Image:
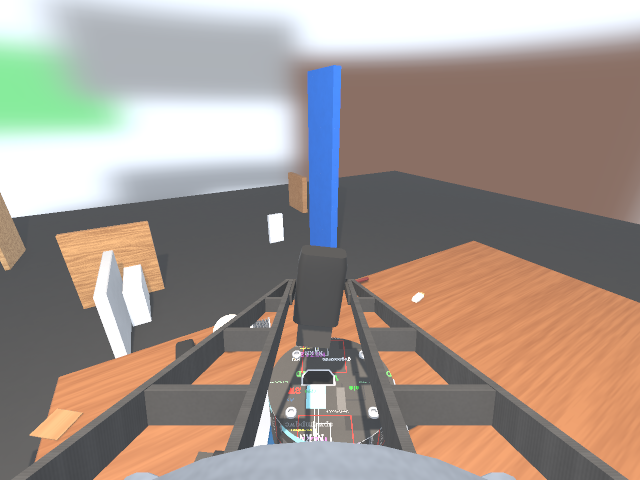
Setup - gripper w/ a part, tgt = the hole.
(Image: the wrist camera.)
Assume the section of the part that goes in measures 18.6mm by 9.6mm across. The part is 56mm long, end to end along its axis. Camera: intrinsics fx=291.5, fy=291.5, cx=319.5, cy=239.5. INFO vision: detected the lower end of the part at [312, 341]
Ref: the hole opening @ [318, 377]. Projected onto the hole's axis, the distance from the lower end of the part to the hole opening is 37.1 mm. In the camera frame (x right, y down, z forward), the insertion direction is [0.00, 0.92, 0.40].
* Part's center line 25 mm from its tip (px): [317, 304]
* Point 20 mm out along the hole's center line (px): [318, 353]
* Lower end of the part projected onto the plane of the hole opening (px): [313, 388]
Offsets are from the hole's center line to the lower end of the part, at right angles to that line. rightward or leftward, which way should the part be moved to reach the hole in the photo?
rightward
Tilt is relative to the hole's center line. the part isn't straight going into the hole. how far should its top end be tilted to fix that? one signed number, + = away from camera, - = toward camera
-2°
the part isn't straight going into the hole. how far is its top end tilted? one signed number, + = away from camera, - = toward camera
+2°
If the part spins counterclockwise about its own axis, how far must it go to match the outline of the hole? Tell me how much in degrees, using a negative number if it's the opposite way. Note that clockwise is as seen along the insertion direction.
0
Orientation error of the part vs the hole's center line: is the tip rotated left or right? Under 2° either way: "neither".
Left
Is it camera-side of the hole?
Yes.
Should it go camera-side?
No.
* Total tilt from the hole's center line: 7°
